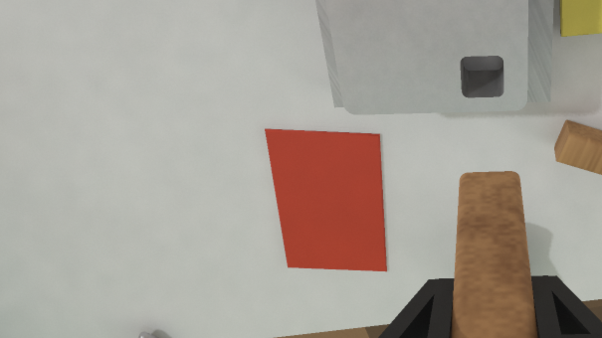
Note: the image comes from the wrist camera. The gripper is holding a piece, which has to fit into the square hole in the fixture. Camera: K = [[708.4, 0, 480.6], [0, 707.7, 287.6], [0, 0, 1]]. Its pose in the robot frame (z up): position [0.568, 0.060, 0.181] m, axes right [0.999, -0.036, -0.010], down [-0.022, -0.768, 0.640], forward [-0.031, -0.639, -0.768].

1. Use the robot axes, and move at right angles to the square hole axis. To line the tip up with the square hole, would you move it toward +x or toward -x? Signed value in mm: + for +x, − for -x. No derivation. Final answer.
-3

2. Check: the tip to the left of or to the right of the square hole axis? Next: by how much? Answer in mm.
Right, 3 mm

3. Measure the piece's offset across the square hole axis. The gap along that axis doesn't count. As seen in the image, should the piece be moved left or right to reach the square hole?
Left

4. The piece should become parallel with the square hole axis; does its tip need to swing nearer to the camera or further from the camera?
Nearer

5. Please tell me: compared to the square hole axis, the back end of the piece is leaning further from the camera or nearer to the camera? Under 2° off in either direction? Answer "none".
Nearer

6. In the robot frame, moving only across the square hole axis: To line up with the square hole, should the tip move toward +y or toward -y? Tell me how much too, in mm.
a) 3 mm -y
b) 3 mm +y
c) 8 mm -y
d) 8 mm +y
c

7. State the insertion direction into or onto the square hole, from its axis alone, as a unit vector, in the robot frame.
[0.00, 0.00, -1.00]

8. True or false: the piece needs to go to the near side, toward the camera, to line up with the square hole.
False

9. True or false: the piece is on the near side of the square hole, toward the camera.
True

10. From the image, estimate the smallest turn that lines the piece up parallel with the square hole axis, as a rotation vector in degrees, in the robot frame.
[5, -1, 0]
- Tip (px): (490, 199)
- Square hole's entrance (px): (482, 77)
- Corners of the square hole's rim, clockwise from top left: (459, 56), (503, 55), (504, 96), (461, 98)
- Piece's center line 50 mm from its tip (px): (494, 330)
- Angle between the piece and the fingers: 7°
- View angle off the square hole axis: 23°
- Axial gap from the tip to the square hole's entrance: 89 mm
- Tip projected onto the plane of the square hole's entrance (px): (490, 52)
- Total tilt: 6°
